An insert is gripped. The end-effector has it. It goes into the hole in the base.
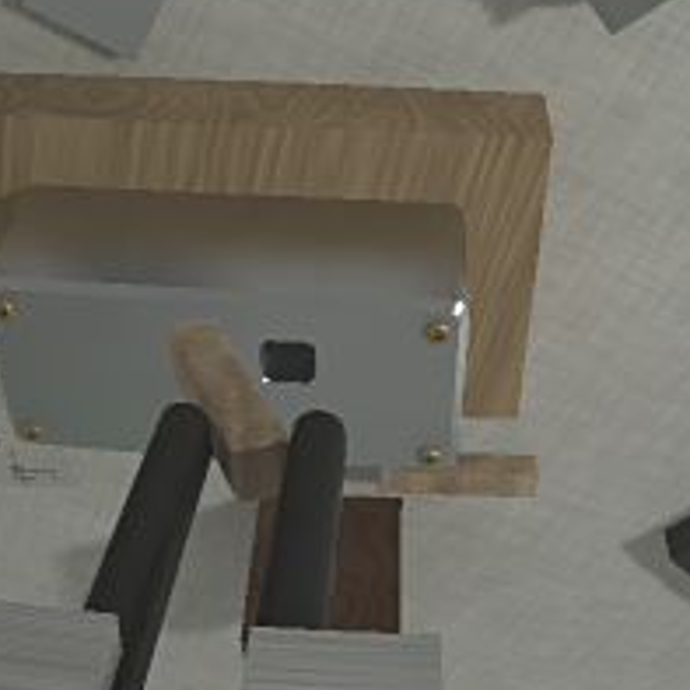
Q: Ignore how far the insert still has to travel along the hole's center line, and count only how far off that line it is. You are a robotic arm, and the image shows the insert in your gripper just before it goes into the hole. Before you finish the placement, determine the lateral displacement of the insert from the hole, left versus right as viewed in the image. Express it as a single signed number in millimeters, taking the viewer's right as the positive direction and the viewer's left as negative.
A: -16.2 mm

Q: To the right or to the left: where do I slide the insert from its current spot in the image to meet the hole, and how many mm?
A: To the right, 16.2 mm

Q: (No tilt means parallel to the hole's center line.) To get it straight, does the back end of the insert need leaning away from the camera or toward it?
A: Away from the camera

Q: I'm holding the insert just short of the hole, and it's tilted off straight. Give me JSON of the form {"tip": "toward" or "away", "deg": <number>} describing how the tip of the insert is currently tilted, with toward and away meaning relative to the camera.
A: {"tip": "away", "deg": 20}

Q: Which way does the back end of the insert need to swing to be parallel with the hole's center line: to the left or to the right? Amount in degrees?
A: Left, 21 degrees

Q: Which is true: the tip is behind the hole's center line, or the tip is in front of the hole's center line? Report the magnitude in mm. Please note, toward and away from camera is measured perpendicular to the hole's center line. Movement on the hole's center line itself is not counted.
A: In front, 12.5 mm

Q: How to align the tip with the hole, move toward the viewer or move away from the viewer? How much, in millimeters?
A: Away, 12.5 mm

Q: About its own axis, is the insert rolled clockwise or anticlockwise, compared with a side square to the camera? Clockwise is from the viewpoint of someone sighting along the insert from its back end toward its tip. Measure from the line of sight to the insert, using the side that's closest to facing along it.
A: Clockwise

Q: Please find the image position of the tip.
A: (191,344)

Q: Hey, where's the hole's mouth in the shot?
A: (288,362)

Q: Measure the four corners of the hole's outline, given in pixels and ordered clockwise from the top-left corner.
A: (259,340), (314,343), (315,384), (262,381)

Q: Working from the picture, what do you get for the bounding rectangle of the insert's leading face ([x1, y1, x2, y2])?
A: [163, 316, 219, 373]

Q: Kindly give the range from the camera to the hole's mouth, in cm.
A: 19.3 cm

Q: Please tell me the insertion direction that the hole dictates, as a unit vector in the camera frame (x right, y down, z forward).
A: [-0.04, -0.52, 0.85]

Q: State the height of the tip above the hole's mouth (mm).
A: 14.2 mm

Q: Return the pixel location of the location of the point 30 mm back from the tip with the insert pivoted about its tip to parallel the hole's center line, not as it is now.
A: (156,488)

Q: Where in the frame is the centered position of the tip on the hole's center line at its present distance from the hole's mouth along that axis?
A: (279,420)

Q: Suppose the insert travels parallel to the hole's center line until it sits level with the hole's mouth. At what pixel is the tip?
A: (206,288)

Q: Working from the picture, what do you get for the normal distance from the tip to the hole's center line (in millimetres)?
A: 20.4 mm
